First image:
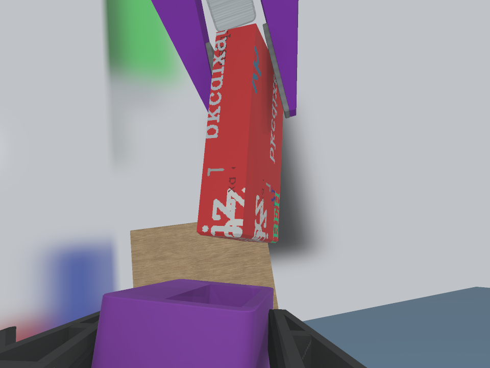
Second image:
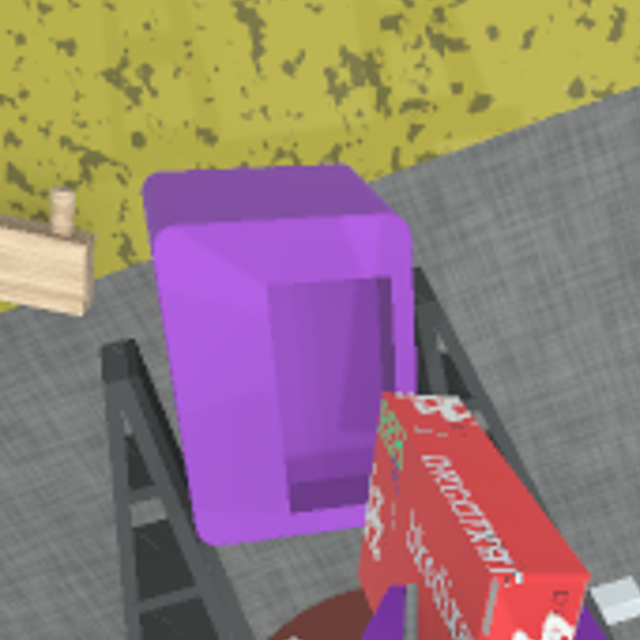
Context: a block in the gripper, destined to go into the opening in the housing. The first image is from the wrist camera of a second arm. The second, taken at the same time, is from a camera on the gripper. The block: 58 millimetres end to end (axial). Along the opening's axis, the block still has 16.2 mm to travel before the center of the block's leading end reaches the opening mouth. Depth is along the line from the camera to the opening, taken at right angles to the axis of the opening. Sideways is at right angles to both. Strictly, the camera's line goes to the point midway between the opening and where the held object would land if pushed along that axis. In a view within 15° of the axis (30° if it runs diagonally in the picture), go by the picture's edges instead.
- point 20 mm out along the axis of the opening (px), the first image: (227, 227)
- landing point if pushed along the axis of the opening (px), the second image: (383, 447)

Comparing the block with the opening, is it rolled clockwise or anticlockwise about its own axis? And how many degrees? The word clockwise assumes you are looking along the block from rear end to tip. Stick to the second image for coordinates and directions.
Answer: clockwise, 10 deg

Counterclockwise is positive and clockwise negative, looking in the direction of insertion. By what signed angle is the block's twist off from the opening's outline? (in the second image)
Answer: -10°
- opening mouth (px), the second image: (338, 400)

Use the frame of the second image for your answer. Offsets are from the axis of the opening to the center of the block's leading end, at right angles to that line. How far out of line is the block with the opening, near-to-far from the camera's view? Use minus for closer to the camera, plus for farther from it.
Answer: +11.6 mm
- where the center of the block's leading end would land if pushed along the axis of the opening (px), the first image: (238, 299)
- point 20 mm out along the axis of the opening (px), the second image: (362, 447)
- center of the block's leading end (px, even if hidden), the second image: (405, 487)
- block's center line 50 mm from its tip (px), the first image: (253, 81)

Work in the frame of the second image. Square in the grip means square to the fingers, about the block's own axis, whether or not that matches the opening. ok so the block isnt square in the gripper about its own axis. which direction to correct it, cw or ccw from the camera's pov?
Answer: ccw
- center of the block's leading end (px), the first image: (242, 239)
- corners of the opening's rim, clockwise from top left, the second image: (266, 285), (391, 276), (401, 499), (290, 513)
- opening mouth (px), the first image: (222, 293)
